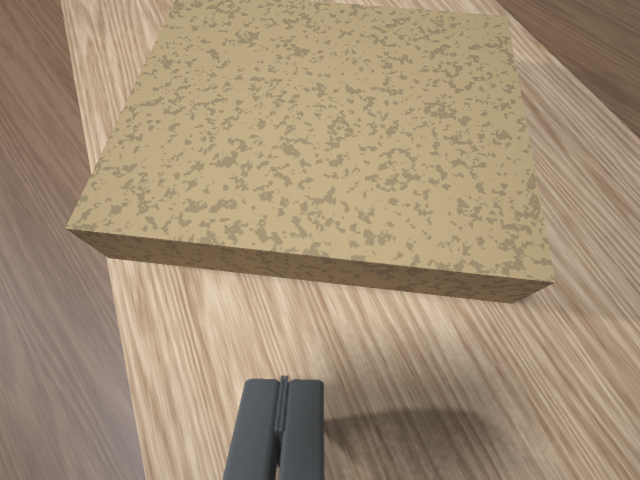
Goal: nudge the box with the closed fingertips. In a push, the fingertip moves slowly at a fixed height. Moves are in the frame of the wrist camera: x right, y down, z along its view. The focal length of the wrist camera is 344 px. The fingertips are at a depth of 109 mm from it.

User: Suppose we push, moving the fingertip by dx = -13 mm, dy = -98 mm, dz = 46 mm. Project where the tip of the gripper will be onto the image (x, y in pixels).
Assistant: (265, 130)

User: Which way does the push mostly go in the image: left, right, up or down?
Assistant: up

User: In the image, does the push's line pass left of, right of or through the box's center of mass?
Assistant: Left of it

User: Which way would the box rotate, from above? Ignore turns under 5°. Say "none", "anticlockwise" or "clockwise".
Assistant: clockwise

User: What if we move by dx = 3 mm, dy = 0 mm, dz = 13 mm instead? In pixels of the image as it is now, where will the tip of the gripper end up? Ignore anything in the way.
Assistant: (298, 377)
